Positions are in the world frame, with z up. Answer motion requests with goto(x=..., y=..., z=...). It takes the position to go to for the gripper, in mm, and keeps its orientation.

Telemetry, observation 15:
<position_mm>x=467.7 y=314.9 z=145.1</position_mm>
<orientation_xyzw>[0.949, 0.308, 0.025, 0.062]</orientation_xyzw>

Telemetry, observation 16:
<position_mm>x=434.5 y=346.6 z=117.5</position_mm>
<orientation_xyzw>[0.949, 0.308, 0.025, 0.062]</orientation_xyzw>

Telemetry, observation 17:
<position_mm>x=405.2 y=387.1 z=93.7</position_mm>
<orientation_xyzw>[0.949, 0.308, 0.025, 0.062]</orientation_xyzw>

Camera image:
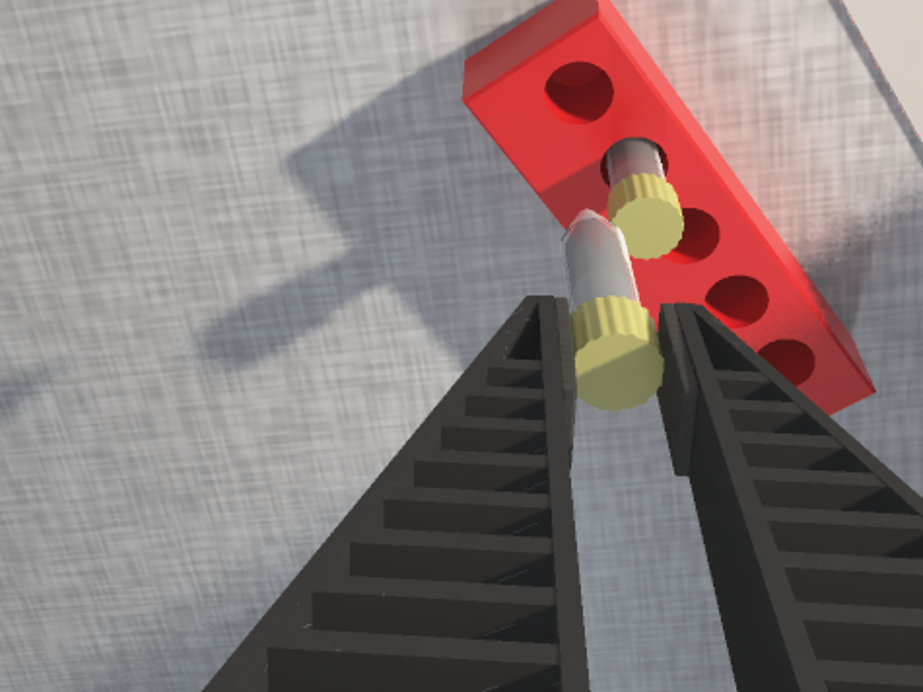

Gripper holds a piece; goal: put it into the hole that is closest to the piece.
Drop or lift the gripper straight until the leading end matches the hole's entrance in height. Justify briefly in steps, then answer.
Now at x=405.2 y=387.1 z=93.7
Move by x=0.0 y=0.0 z=-36.2
x: 405.2 + 0.0 = 405.2
y: 387.1 + 0.0 = 387.1
z: 93.7 - 36.2 = 57.5
Answer: goto(x=405.2, y=387.1, z=57.5)
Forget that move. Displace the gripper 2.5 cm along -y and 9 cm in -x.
goto(x=315.2, y=362.1, z=93.7)
